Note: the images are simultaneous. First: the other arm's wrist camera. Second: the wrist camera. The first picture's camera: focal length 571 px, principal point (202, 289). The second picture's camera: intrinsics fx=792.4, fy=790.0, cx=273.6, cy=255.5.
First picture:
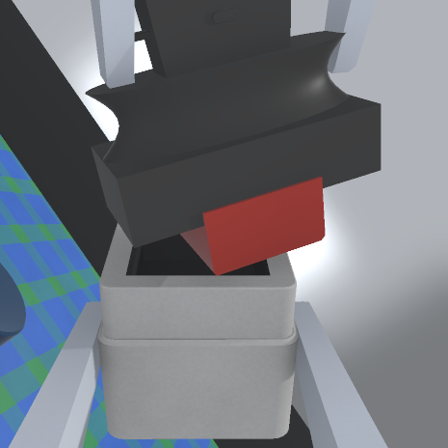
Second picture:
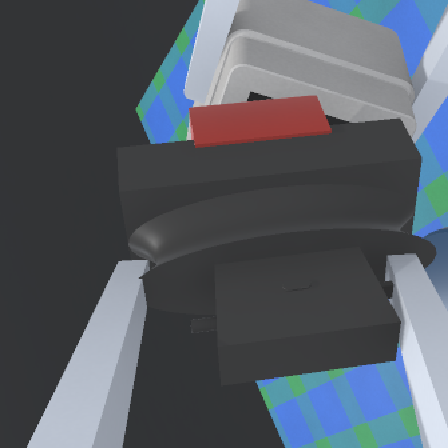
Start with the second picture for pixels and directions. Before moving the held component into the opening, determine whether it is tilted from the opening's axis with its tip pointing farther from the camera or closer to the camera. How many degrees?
closer, 1 deg
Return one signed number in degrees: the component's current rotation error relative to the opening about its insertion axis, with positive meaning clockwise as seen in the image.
-20
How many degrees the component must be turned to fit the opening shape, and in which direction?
20° clockwise
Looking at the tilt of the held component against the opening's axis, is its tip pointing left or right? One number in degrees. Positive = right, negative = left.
-10
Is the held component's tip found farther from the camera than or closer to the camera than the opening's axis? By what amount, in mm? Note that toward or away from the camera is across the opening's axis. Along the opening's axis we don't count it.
closer, 8.3 mm
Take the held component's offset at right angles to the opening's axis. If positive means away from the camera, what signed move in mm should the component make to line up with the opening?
+8.3 mm
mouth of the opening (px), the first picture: (198, 244)
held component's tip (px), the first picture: (246, 236)
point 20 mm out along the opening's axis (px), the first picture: (197, 167)
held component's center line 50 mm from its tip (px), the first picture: (215, 10)
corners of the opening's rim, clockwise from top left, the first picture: (141, 220), (254, 220), (266, 273), (129, 274)
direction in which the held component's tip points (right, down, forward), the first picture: [0.16, 0.84, 0.52]
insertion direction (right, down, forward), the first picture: [0.00, 0.87, 0.50]
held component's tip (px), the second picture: (254, 151)
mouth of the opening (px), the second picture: (295, 170)
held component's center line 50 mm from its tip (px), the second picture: (297, 307)
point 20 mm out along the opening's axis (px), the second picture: (297, 223)
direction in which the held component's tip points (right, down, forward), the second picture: [-0.17, -0.65, 0.74]
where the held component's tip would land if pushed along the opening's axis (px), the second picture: (254, 141)
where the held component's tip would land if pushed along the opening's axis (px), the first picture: (245, 252)
